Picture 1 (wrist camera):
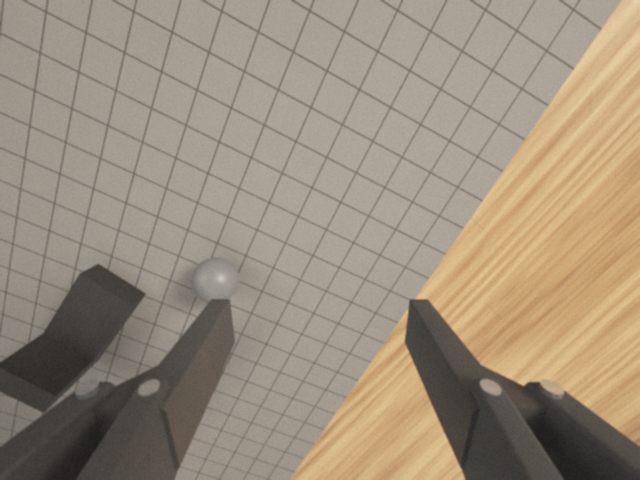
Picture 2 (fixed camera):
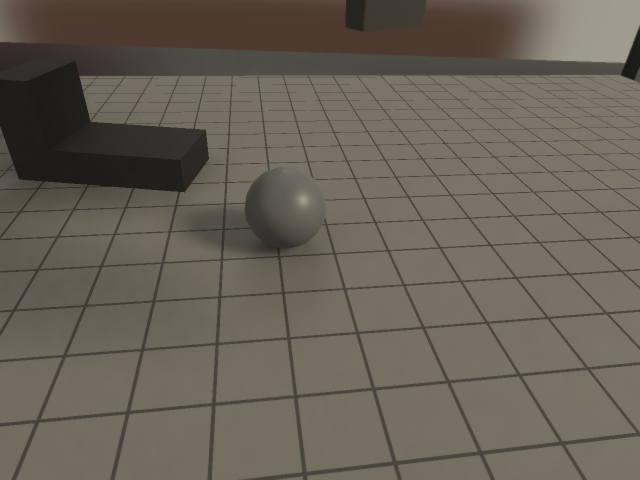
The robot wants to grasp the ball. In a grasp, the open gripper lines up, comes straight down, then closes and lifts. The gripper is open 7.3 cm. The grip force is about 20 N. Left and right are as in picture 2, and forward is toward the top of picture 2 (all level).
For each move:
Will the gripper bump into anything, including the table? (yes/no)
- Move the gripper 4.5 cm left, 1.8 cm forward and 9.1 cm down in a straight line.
yes
